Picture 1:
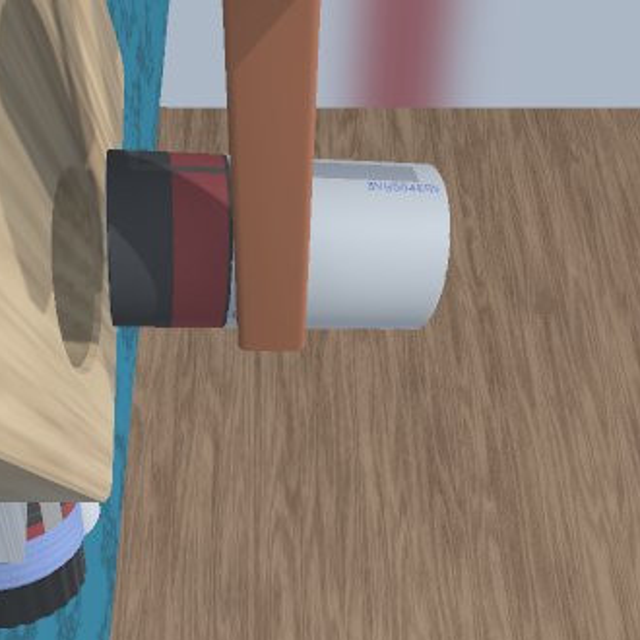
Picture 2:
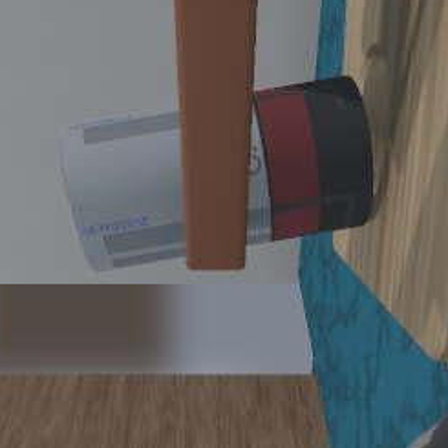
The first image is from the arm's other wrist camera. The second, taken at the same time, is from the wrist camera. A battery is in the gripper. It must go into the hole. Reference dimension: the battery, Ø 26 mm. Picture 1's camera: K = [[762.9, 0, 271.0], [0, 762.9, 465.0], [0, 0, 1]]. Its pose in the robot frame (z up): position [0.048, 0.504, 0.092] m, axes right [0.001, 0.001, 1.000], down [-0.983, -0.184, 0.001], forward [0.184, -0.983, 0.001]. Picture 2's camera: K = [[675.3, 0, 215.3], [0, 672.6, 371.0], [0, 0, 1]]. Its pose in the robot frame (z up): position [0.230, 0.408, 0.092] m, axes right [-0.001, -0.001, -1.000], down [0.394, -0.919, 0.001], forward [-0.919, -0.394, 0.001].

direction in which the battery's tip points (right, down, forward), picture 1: [-0.99, 0.02, -0.17]
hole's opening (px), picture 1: (80, 273)
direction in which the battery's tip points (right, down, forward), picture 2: [0.99, -0.17, -0.02]
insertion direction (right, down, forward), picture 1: [-1.00, 0.00, 0.00]
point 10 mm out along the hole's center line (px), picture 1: (147, 273)

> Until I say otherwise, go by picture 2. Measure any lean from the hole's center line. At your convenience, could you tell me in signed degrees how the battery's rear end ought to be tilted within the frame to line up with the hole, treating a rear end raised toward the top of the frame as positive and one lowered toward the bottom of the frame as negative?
+9°
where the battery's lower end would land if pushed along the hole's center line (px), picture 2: (373, 152)
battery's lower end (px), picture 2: (354, 152)
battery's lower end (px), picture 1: (109, 240)
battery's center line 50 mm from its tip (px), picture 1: (420, 249)
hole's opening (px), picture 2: (367, 131)
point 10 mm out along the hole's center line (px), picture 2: (313, 131)
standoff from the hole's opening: 3 mm

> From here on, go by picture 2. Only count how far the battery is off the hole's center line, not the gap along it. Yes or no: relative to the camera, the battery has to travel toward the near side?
No

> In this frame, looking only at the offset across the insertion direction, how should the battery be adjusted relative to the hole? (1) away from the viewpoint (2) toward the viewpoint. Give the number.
1
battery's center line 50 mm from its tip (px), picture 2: (80, 200)
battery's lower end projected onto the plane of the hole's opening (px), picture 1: (87, 240)

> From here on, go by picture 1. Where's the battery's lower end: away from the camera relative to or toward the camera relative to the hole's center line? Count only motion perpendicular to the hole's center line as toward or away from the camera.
away

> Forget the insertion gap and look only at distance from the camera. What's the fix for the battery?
Move it toward the camera.

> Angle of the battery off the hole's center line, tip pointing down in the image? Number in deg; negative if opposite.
-1
